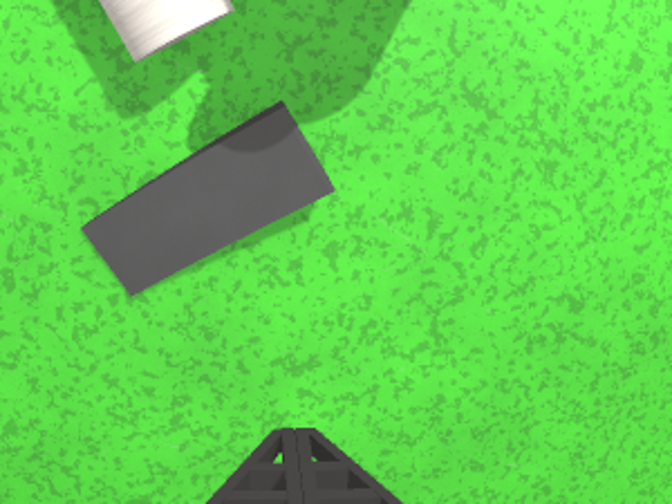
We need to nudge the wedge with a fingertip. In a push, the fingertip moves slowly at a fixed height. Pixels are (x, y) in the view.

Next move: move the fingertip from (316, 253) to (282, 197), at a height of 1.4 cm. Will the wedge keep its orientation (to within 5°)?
No
